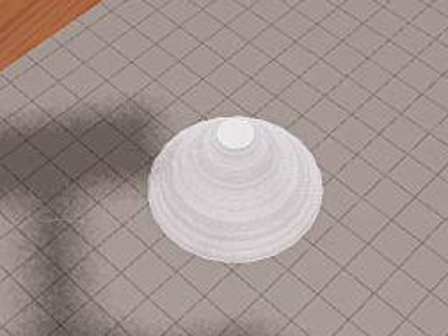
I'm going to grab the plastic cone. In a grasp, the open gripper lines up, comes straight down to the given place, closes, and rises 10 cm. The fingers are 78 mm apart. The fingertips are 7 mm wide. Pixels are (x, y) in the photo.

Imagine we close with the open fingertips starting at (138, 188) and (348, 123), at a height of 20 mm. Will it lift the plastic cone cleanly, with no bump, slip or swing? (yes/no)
no
